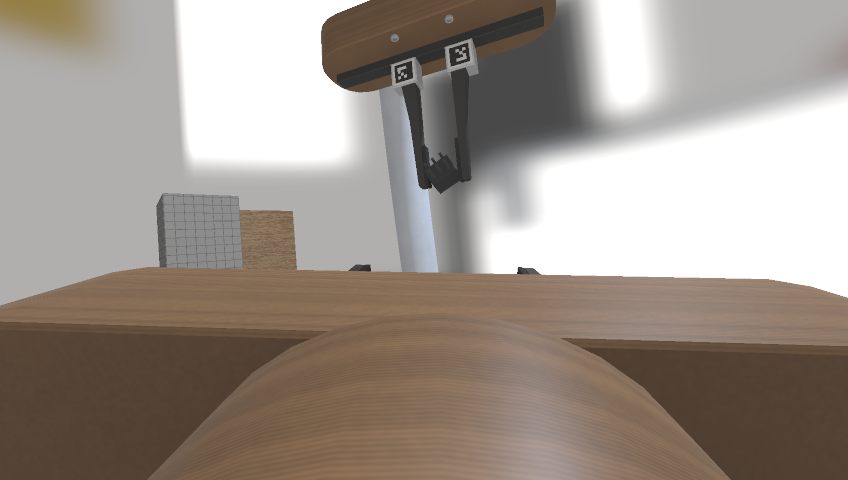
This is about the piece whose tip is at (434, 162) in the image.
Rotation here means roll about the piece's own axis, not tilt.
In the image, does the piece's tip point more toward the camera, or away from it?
toward
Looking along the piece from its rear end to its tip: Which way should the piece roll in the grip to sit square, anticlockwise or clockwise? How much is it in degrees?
anticlockwise, 26 degrees
